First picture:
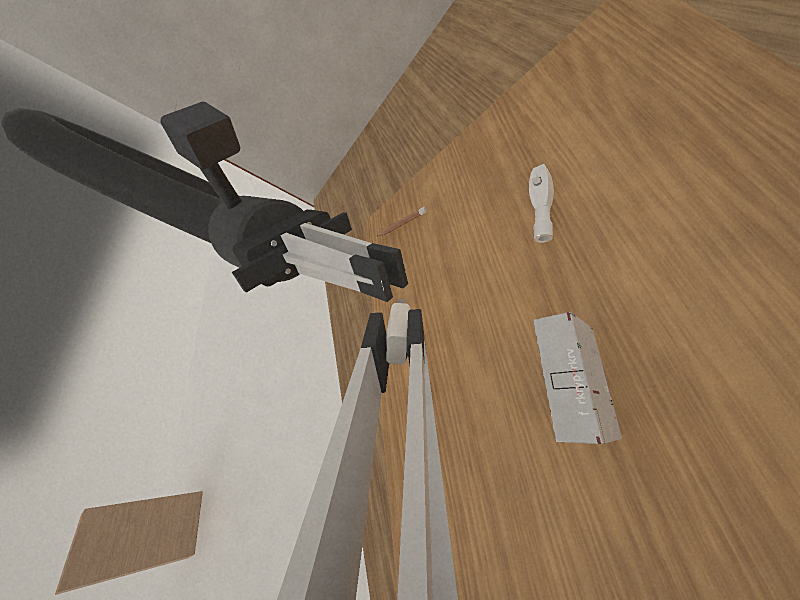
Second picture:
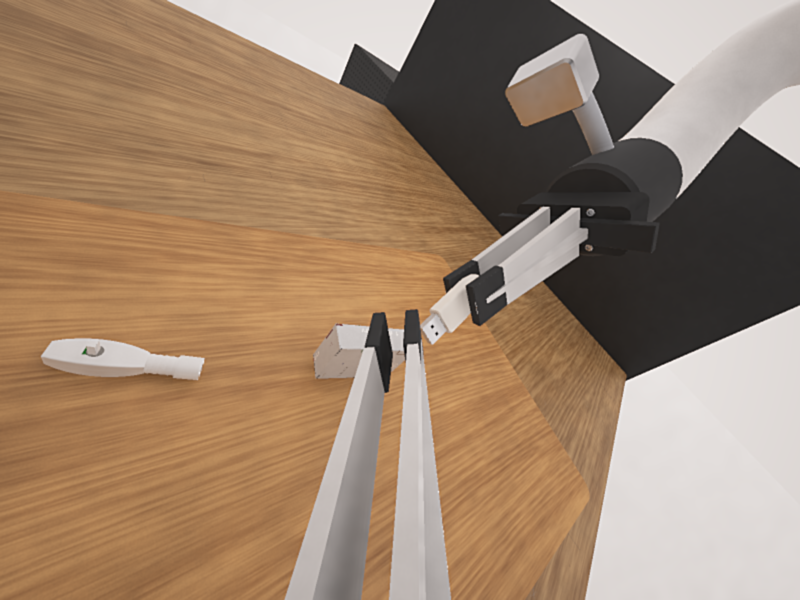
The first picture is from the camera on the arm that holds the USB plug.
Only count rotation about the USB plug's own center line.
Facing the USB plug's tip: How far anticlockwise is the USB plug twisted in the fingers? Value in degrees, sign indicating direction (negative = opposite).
11.0
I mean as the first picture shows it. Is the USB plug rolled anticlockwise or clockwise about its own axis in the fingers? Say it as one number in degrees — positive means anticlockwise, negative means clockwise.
-11.0
